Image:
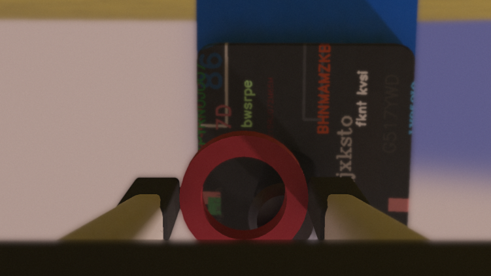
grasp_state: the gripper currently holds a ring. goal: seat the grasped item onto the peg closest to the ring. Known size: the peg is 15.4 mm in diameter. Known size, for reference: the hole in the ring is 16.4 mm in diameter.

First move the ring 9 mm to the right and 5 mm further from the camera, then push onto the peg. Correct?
Not yet. Tilt the ring's back end 7° to the left, pivoting on its leading end. Then make that move, and slide it straight on.
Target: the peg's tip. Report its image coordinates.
(285, 222)
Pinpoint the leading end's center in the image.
(243, 190)
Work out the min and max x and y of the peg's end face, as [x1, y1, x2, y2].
[257, 195, 313, 249]
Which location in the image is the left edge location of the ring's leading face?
(183, 177)
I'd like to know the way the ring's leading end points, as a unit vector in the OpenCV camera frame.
[0.00, -0.15, 0.99]
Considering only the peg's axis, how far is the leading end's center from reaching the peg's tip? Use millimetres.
2 mm
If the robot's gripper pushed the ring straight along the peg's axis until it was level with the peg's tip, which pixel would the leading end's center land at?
(244, 188)
